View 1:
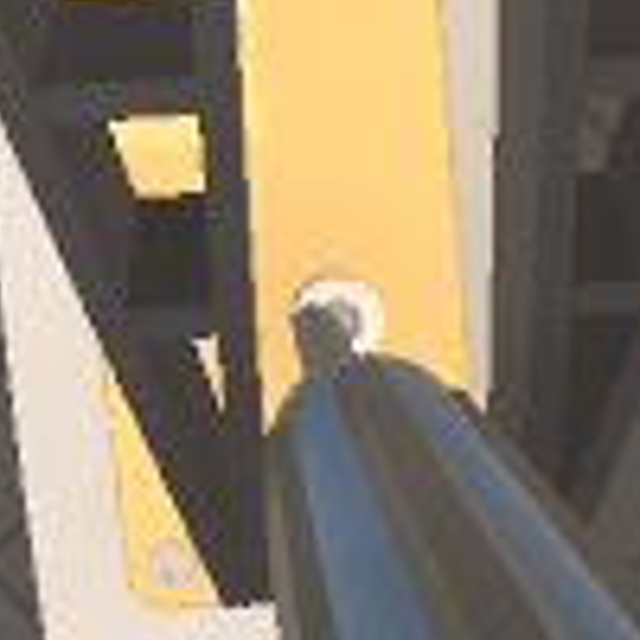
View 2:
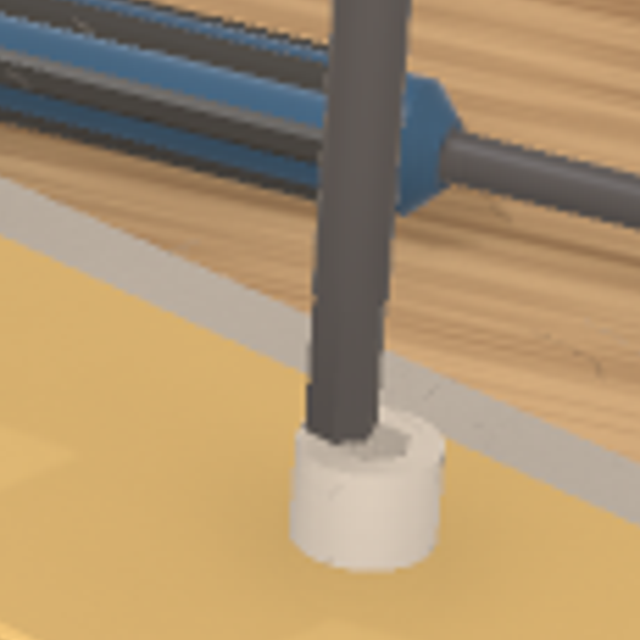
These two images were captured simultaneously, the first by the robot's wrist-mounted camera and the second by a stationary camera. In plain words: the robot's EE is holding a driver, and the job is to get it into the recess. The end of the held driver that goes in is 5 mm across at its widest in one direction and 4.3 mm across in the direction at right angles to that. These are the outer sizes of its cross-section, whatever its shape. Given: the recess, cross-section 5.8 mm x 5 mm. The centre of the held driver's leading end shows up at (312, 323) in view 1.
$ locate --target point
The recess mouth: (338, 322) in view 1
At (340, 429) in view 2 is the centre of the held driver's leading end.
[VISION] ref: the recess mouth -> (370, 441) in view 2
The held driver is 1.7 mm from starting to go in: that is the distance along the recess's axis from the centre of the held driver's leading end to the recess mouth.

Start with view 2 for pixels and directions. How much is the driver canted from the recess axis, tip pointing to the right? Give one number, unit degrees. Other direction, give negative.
0
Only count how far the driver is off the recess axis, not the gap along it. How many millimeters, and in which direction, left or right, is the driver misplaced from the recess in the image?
2.0 mm, left
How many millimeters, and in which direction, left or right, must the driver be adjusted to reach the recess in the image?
2.0 mm, right
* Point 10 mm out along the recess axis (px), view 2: (382, 305)
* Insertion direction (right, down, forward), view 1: [-0.11, -0.17, 0.98]
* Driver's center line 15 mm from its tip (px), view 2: (355, 224)
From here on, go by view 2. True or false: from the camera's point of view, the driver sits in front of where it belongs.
True
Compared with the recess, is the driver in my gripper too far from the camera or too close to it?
It's too close to the camera.
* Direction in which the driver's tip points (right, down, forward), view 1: [-0.10, -0.17, 0.98]
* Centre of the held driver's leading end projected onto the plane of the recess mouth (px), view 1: (311, 321)
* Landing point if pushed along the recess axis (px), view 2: (338, 453)
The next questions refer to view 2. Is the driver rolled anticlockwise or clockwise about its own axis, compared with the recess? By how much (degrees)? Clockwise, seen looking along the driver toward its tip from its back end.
Hard to tell from this view: somewhere between 18° clockwise and 15° anticlockwise. A closer look or another angle would help.
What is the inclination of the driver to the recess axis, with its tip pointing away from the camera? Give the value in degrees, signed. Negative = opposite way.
+1
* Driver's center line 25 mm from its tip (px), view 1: (328, 359)
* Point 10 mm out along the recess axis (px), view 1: (346, 335)
